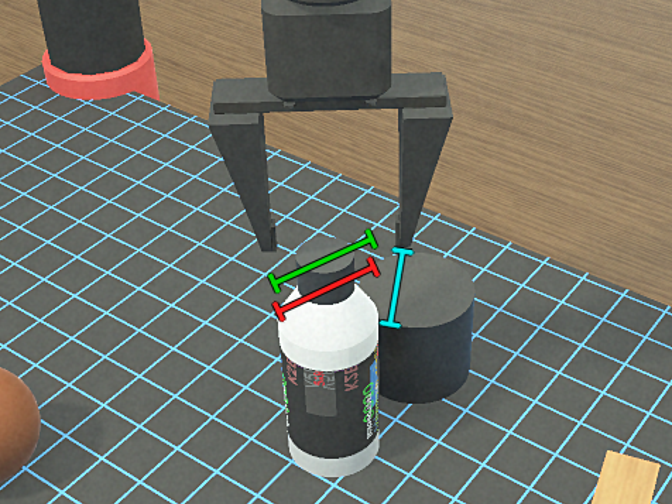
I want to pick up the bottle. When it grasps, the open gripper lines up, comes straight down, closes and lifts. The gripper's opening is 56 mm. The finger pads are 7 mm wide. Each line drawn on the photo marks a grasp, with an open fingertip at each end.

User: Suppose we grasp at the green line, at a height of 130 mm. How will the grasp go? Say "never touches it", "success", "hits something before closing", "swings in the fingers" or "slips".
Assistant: success
